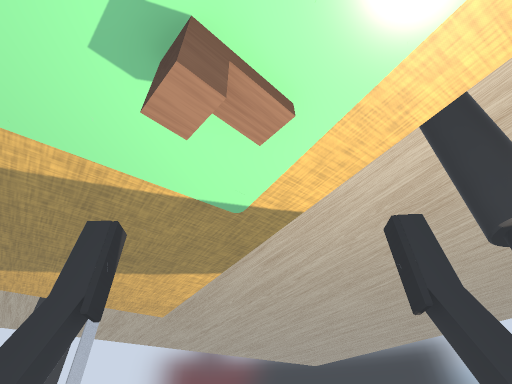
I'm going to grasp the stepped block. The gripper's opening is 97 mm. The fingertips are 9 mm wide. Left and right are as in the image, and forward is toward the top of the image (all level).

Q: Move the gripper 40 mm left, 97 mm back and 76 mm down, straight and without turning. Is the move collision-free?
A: Yes.

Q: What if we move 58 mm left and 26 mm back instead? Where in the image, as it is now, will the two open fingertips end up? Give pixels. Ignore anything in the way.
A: (10, 263) and (234, 258)

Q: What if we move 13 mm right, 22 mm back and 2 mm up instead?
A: (170, 259) and (401, 254)

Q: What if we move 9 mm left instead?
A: (99, 227) and (363, 222)

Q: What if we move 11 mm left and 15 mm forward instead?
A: (72, 201) and (368, 195)

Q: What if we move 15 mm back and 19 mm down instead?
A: (146, 210) and (362, 205)

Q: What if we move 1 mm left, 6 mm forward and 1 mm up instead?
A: (113, 220) and (390, 214)

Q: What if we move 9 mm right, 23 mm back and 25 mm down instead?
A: (173, 209) and (374, 205)

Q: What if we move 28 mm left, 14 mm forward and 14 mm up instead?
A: (0, 243) and (325, 236)
